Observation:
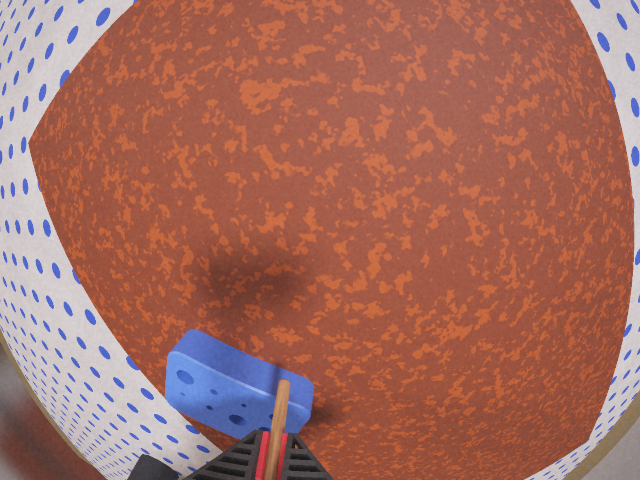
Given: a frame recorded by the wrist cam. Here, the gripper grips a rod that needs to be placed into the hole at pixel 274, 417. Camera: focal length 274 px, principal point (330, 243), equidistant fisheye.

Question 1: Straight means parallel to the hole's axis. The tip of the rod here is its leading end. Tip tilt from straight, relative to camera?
5° toward the camera.

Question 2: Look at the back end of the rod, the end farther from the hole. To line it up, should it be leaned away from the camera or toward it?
Toward it

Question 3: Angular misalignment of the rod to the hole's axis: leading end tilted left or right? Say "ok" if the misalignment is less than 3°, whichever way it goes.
left

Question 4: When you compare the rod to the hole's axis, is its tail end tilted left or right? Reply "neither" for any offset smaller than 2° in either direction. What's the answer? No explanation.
right

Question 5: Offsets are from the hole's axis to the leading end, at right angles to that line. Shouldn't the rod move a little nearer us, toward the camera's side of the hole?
No

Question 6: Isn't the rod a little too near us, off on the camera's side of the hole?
Yes

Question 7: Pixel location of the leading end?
(285, 379)

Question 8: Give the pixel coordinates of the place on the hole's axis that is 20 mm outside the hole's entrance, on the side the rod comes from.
(268, 443)

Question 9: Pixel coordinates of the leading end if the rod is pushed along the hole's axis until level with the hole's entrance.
(285, 378)
